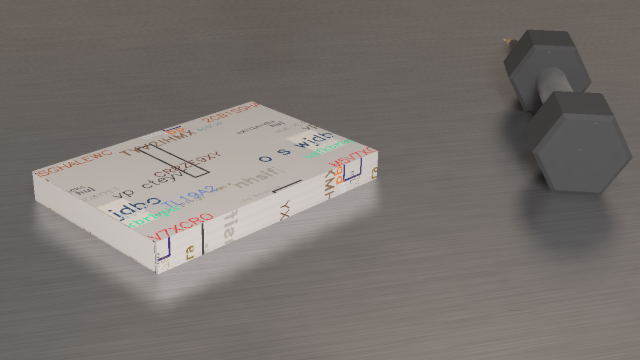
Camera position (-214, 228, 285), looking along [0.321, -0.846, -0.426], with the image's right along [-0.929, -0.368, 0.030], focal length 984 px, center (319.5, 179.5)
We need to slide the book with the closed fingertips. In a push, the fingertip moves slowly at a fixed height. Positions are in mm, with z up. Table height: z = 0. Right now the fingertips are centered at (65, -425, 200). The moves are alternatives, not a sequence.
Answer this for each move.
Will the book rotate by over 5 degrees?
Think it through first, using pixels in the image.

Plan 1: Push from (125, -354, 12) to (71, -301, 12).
Center of mass: (211, 174)
Path: (171, 125) to (202, 165)
Looking along the push, its line passes 2 mm right of the center of mass.
That leaves almost no lever to turn it.
Answer: No.

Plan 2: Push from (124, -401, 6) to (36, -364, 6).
Center of mass: (211, 174)
Path: (201, 111) to (288, 148)
Looking along the push, its line passes 74 mm left of the center of mass.
Pushing on the left turns it clockwise.
Answer: Yes.

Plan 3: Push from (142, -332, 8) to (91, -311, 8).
Center of mass: (211, 174)
Path: (134, 137) to (183, 160)
Looking along the push, its line passes 4 mm left of the center of mass.
That leaves almost no lever to turn it.
Answer: No.
